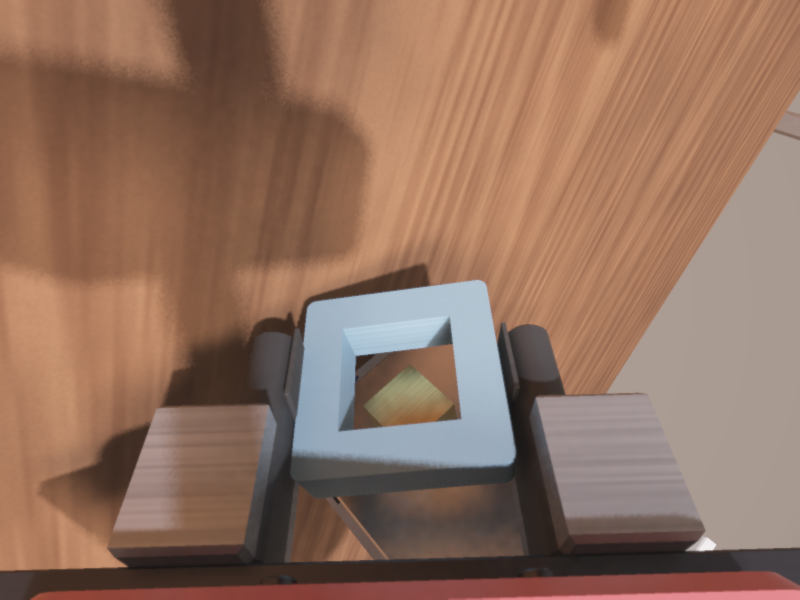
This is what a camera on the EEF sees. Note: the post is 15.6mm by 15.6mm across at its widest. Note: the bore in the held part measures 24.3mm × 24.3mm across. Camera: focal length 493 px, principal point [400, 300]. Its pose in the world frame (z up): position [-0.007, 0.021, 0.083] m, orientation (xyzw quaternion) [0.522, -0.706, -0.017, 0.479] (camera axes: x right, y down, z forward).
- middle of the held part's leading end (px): [406, 395]
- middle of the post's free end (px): [407, 404]
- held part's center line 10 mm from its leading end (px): [398, 374]
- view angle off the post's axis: 27°
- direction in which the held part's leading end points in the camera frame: [0.17, 0.60, 0.78]
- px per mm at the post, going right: 4.2
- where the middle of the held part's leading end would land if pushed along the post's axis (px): [410, 407]
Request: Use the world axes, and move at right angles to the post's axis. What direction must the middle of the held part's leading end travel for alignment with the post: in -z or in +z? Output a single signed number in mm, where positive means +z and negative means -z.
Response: -1.0
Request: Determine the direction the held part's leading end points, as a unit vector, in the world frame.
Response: [-0.97, -0.23, 0.00]
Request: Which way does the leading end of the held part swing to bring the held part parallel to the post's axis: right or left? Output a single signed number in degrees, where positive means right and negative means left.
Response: 0
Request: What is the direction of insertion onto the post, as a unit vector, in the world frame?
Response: [-0.97, -0.23, 0.00]
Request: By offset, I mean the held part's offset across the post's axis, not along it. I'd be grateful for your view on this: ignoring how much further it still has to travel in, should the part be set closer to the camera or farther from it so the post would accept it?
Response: farther
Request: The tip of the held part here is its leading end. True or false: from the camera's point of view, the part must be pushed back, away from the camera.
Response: True
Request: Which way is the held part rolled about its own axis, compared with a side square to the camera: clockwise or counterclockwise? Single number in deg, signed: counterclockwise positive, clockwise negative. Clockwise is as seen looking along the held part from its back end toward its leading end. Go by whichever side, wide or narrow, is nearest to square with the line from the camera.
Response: -16
